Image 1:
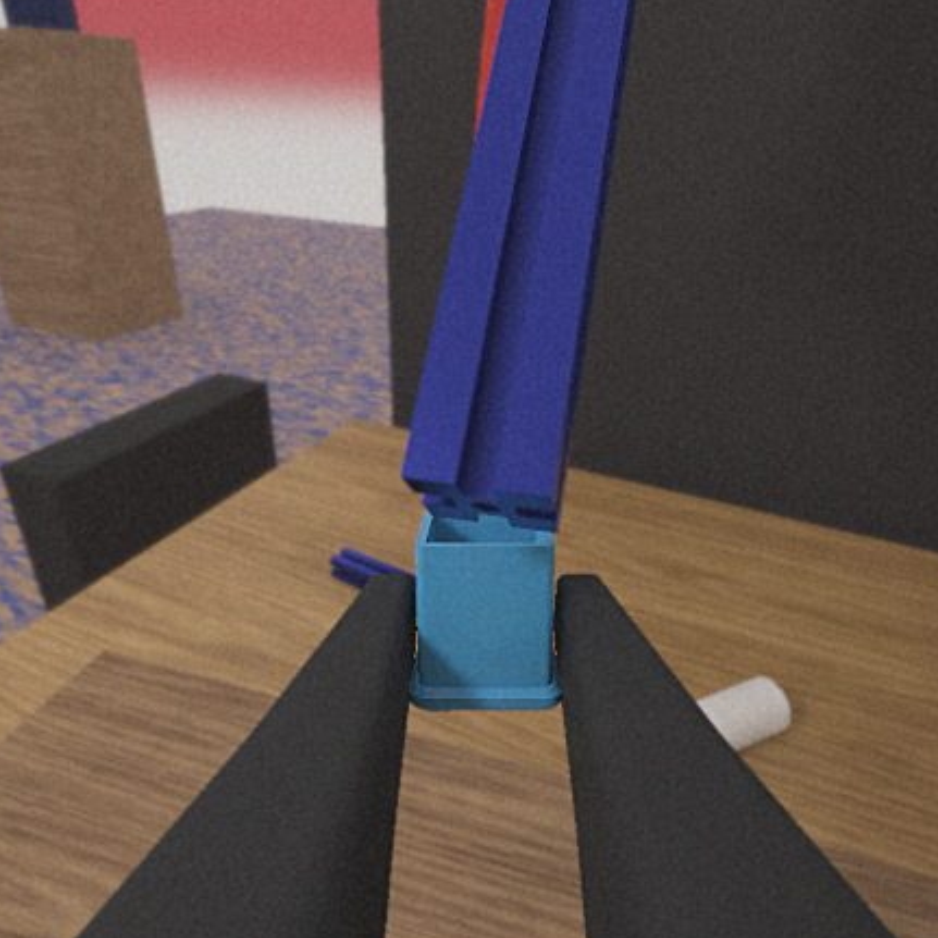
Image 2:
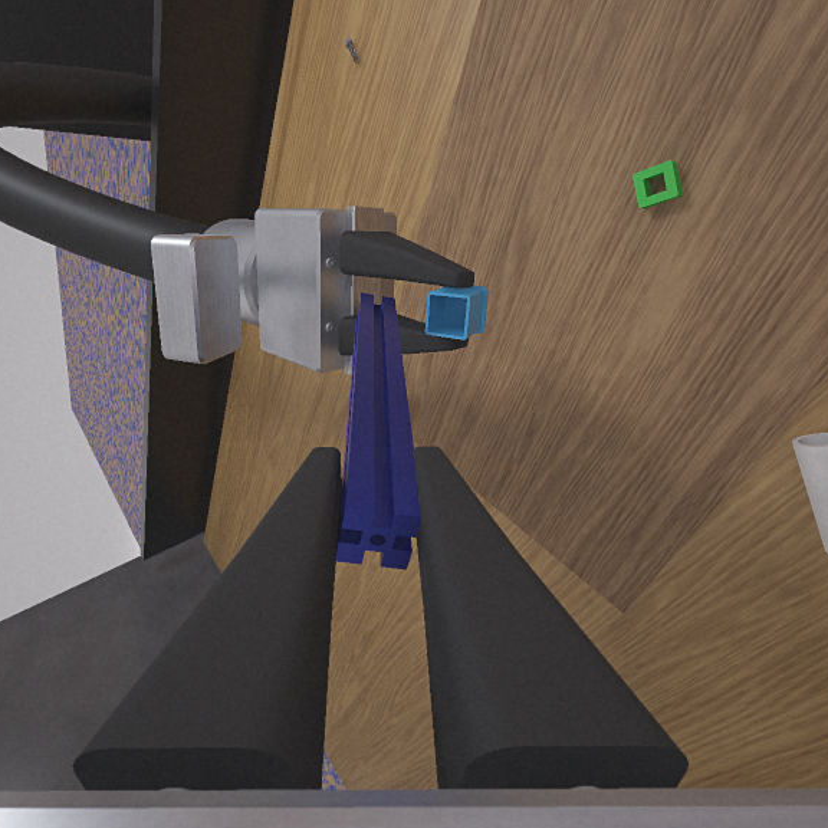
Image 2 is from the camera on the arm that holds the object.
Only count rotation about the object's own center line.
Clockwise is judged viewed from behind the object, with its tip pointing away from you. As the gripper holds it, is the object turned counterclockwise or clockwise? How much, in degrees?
clockwise, 11°

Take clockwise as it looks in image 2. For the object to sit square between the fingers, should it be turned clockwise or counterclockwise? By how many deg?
counterclockwise, 11°

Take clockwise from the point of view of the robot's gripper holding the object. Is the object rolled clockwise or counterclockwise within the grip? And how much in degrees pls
clockwise, 11°

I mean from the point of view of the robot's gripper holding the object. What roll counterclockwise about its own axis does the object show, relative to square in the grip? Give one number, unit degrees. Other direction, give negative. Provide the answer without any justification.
-11
